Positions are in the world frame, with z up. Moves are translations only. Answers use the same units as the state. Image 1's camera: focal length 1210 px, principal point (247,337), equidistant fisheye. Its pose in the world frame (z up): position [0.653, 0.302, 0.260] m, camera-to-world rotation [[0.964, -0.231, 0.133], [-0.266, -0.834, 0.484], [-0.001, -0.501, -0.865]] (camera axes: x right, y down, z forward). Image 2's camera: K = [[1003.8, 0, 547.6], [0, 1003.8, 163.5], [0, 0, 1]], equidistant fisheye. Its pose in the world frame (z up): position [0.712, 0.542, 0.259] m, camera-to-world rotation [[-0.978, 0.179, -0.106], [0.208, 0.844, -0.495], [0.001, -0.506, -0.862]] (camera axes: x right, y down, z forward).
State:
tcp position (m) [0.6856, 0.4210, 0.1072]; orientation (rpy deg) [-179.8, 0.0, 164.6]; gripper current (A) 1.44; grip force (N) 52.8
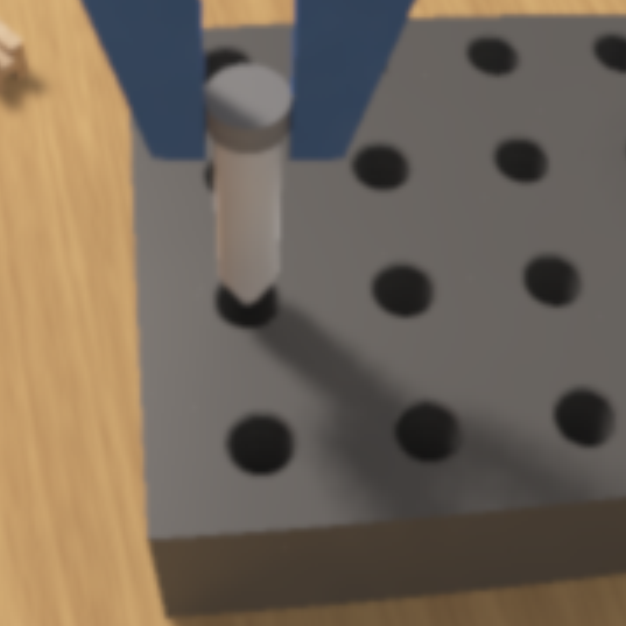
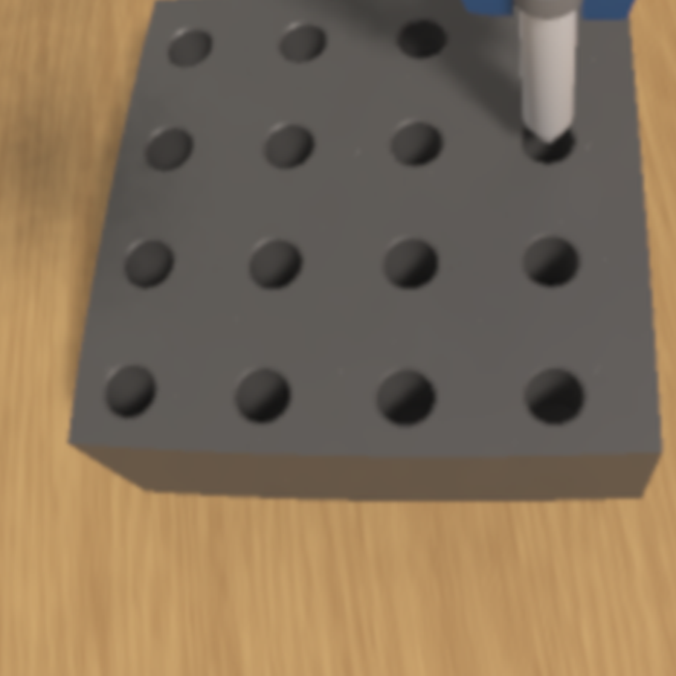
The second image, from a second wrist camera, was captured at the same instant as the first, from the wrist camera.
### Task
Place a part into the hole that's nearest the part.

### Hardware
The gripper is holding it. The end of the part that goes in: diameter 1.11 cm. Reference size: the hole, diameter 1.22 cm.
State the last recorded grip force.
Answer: 52.8 N

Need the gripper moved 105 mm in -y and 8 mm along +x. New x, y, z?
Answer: [0.6936, 0.3160, 0.1072]
